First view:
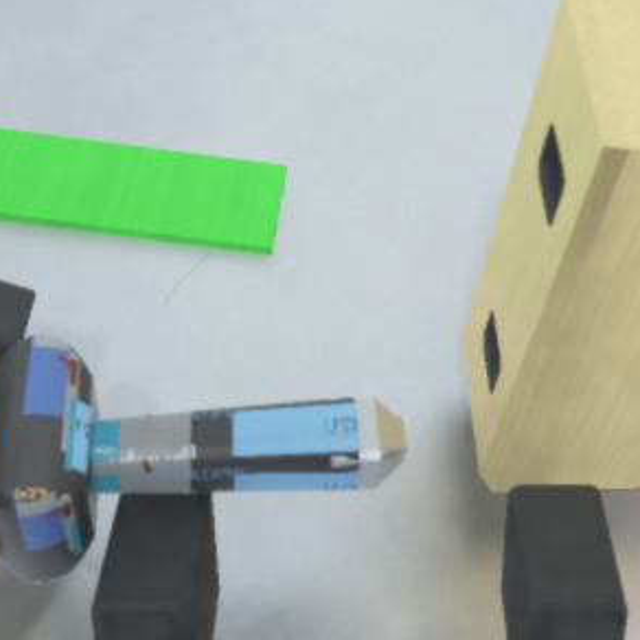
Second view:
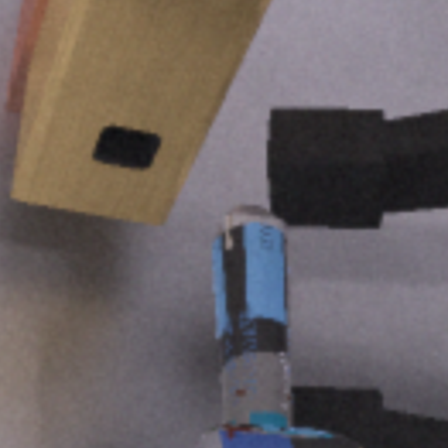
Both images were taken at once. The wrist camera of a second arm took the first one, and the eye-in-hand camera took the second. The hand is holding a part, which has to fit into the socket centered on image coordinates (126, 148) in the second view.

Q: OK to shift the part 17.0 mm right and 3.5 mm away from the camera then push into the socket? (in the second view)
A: No. That move goes the wrong way. Turn the part 2 deg clockwise, as seen from its tail end. Move the part 17.0 mm left and 3.5 mm away from the camera. Then push it straight in.
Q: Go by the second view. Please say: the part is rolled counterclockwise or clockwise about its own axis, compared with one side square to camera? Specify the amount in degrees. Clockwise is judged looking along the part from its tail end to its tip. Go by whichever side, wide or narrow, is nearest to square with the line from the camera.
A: Clockwise, 18 deg
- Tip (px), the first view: [403, 440]
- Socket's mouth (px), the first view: [491, 352]
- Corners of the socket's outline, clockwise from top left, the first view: [492, 304], [502, 366], [490, 399], [481, 339]
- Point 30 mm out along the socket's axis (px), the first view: [258, 355]
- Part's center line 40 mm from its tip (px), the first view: [44, 458]
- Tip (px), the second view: [247, 212]
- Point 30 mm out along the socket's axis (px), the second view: [114, 330]
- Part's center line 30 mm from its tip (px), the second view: [258, 417]
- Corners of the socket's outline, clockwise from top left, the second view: [103, 123], [164, 135], [148, 172], [89, 160]
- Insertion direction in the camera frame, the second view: [-0.03, -0.74, 0.68]
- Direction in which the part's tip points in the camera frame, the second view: [-0.06, -0.74, 0.67]
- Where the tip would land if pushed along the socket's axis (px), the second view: [246, 135]
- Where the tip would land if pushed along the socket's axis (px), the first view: [520, 438]
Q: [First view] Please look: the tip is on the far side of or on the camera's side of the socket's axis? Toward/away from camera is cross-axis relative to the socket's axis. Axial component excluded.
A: Camera's side
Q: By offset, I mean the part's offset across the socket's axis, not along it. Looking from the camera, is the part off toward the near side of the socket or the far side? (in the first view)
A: Near side
